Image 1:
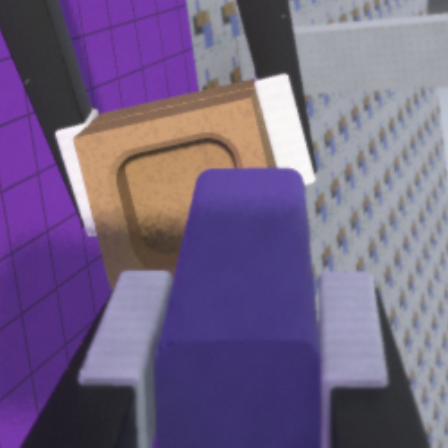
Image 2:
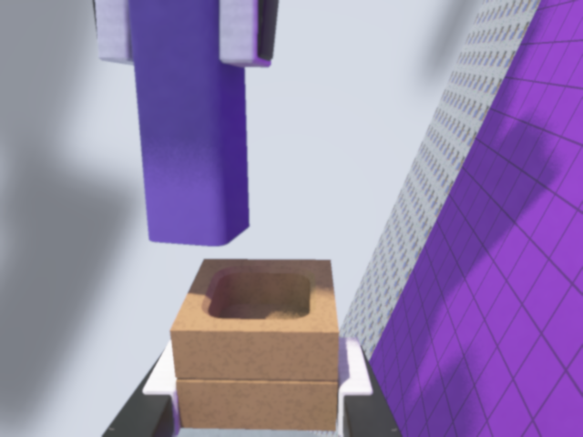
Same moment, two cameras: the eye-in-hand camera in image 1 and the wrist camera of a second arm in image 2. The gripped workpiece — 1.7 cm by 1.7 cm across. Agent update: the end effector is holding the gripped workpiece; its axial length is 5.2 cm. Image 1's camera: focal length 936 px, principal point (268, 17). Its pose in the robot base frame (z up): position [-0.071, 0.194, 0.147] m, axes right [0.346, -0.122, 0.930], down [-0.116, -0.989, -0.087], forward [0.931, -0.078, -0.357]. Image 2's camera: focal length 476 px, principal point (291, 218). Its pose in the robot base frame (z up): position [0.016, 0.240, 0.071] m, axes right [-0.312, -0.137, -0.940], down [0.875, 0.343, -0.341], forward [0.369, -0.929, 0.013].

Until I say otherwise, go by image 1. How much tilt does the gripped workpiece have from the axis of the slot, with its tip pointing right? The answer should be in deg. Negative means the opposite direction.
-3
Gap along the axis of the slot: 12.7 mm
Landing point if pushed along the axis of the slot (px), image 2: (205, 286)
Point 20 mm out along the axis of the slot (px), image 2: (258, 201)

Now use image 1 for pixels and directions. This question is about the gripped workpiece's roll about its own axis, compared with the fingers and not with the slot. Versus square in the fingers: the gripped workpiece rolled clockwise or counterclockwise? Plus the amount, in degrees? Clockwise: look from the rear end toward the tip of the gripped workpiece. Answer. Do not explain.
0°

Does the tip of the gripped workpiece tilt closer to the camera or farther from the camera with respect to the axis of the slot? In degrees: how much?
Closer, 5°

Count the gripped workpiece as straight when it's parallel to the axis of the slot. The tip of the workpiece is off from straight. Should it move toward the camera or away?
away

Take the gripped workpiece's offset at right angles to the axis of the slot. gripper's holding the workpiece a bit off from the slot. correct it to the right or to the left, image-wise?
to the left

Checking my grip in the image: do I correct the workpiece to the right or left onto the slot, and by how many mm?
Left, 11.3 mm
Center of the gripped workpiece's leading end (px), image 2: (201, 232)
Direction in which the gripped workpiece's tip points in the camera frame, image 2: [0.01, 0.97, 0.25]
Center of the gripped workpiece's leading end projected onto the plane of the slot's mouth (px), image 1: (254, 197)

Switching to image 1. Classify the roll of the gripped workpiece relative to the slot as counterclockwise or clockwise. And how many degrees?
Clockwise, 13°

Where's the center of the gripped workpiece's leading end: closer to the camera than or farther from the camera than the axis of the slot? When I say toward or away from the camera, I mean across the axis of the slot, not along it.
Closer
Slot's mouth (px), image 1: (182, 206)
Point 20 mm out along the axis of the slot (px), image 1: (166, 244)
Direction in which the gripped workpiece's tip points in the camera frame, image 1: [0.00, -0.18, 0.98]
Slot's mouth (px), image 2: (261, 289)
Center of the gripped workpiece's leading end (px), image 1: (250, 219)
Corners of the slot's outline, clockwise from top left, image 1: (108, 161), (228, 134), (256, 251), (138, 277)

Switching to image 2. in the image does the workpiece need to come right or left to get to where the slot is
right

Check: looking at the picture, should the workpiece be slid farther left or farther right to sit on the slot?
Farther right
